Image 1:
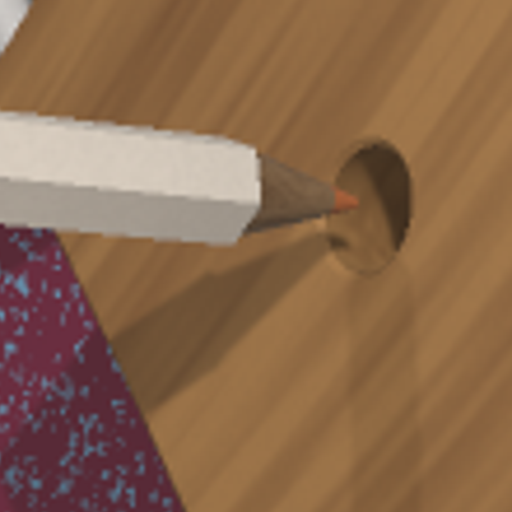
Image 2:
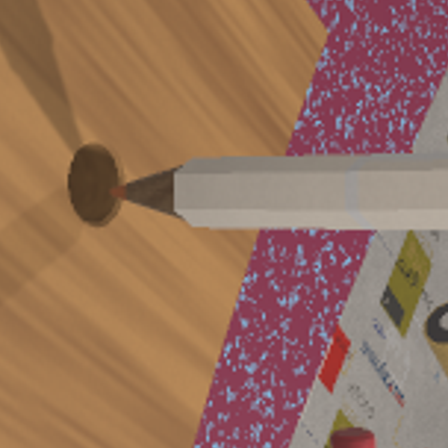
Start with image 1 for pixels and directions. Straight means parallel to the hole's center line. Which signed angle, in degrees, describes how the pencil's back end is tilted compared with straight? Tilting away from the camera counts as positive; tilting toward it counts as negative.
+1.6°
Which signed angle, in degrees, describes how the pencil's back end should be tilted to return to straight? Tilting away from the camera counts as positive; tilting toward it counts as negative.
-1.6°
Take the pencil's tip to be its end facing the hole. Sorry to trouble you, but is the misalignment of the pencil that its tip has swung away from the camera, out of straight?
No
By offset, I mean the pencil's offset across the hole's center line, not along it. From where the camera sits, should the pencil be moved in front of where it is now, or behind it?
behind
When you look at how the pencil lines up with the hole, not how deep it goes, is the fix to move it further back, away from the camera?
Yes
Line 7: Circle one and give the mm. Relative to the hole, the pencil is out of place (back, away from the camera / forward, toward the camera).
Forward, toward the camera, 1.1 mm
